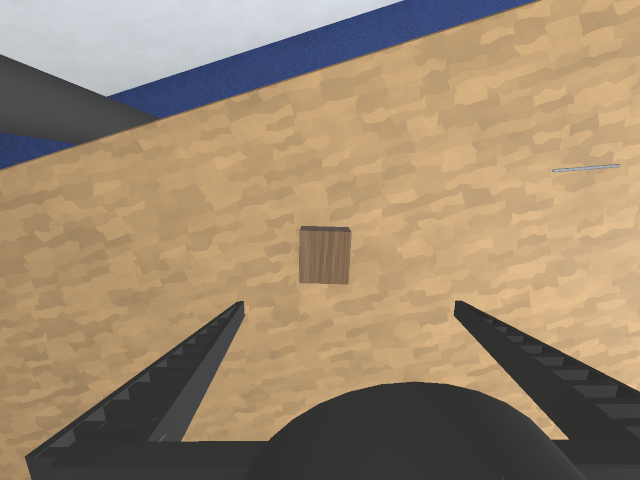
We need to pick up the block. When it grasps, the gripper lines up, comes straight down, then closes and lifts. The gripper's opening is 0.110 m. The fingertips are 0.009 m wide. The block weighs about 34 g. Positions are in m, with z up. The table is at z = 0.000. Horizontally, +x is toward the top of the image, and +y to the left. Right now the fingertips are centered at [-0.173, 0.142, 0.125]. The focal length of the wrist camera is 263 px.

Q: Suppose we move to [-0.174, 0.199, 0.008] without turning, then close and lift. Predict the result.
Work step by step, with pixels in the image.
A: Open fingertips: [219, 251] and [333, 251]
Their height above the table: 0.008 m
Way in: a finger hits the block at [334, 260].
Answer: A finger hits the block on the way in.
